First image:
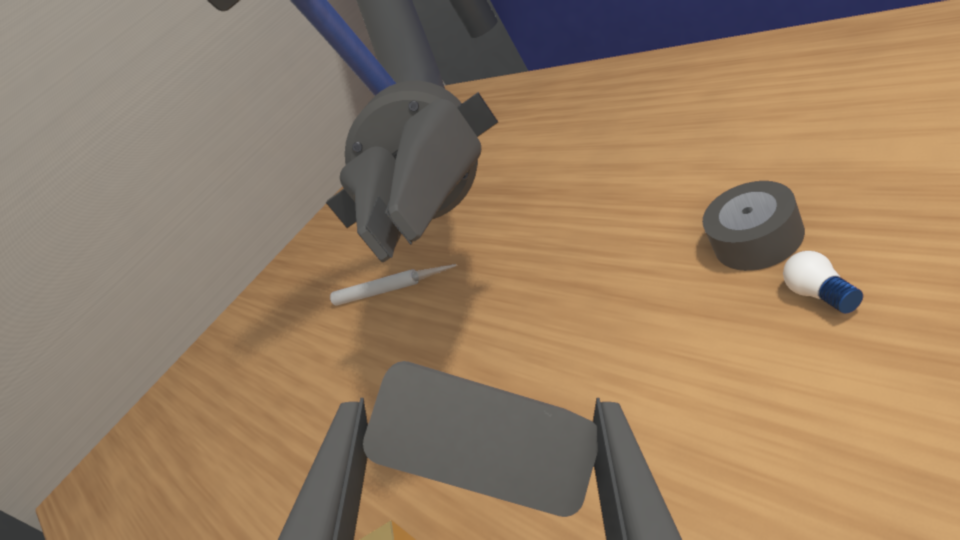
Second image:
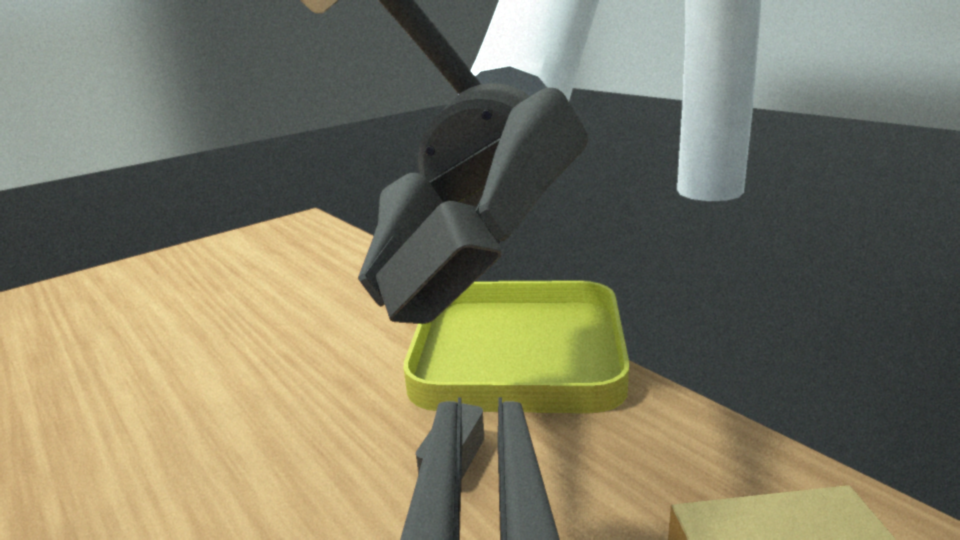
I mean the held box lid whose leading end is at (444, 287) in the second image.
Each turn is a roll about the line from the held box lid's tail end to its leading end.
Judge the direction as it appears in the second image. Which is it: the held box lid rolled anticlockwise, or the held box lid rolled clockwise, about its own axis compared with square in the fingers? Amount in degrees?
17° anticlockwise

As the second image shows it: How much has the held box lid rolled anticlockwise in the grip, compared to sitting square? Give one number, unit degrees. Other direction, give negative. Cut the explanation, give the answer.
17

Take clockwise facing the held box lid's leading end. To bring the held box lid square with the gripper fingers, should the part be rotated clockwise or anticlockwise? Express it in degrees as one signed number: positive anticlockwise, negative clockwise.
-17

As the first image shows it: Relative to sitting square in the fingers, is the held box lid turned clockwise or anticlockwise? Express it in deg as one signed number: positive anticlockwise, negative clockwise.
-17
